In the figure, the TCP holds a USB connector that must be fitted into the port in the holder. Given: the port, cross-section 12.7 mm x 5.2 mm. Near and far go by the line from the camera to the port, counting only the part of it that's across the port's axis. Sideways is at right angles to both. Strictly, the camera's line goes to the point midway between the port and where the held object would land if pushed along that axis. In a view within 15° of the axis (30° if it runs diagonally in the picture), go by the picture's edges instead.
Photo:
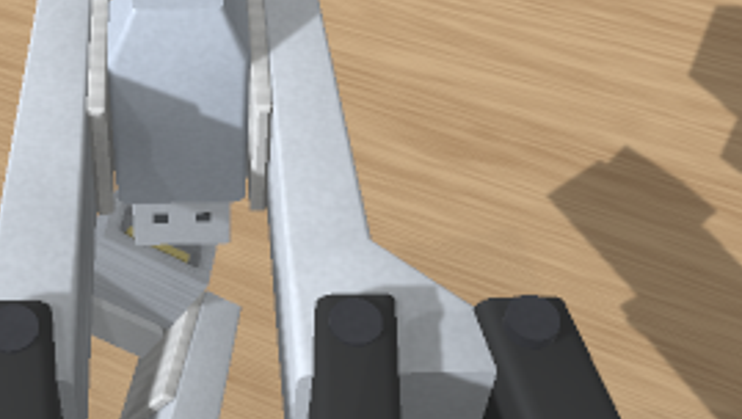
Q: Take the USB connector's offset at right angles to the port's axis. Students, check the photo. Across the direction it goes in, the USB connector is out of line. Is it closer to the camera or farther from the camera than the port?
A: Closer

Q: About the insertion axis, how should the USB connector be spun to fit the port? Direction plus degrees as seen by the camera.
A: CW 13°

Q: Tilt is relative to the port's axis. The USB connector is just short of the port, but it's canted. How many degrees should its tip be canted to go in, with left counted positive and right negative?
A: +23°

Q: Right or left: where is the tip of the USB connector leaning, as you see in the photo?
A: right
